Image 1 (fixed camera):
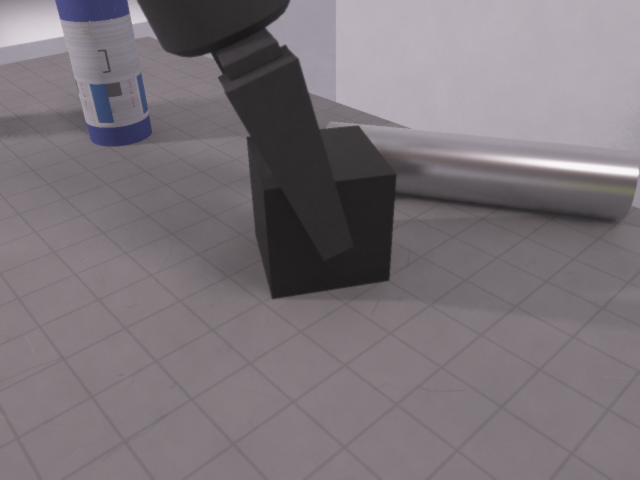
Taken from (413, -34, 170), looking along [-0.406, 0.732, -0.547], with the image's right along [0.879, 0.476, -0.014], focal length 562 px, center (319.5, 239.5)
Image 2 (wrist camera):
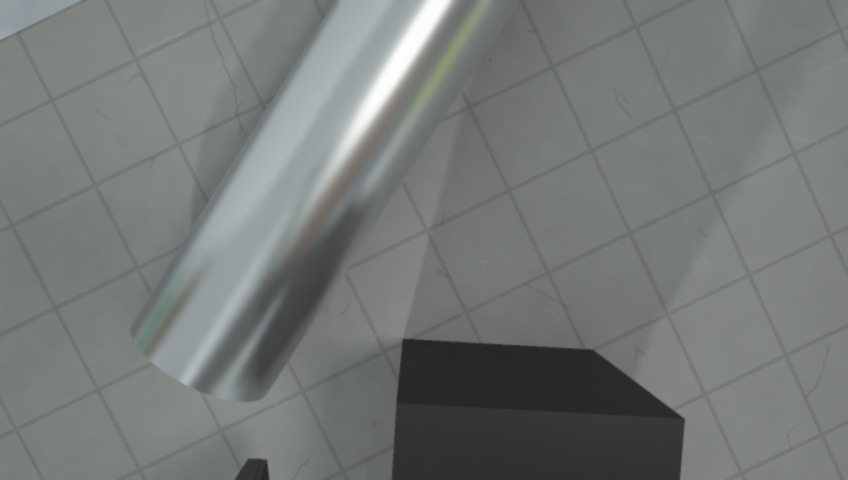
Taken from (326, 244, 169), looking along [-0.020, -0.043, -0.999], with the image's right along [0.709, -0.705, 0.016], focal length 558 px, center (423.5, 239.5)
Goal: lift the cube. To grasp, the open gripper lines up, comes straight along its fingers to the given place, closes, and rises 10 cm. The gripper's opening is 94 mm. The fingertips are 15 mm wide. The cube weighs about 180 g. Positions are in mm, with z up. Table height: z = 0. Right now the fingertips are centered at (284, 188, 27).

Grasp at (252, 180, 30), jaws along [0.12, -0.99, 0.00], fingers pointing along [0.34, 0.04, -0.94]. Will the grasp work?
No
